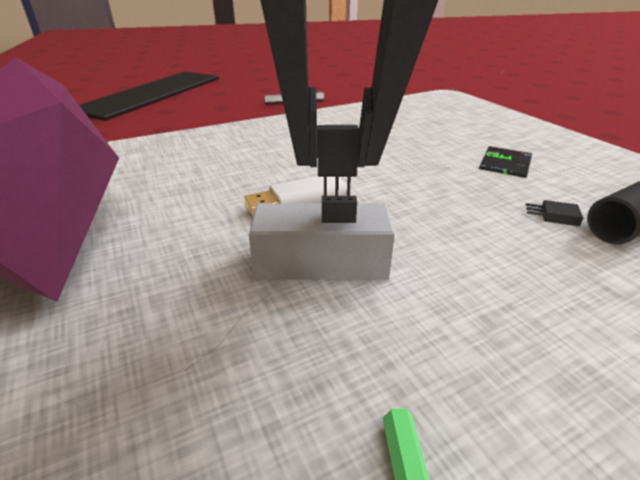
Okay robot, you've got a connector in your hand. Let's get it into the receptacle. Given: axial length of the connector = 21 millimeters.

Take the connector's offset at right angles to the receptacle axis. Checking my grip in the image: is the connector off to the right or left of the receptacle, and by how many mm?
Left, 0.7 mm
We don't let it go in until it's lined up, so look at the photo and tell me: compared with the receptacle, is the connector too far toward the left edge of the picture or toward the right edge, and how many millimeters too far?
Toward the left edge, 0.7 mm
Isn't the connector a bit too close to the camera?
Yes
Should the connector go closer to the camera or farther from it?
Farther
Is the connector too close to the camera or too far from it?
Too close
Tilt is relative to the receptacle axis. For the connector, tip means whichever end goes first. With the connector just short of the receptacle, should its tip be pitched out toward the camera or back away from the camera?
Back away from the camera
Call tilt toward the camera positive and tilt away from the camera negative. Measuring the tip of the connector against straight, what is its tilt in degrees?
+4.3°
